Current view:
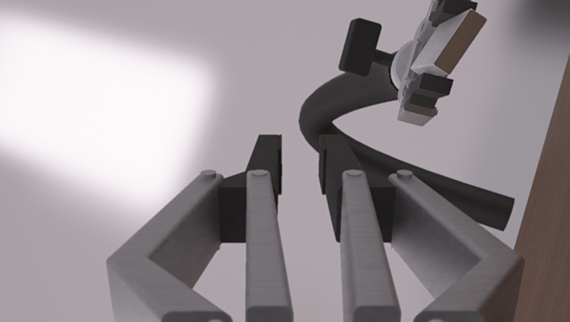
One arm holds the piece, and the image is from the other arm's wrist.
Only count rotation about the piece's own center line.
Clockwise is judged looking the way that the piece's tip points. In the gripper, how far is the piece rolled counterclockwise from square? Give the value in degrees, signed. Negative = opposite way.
18

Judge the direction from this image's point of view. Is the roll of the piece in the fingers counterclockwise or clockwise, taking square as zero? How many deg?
Clockwise, 18°

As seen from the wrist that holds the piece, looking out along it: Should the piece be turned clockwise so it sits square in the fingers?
Yes
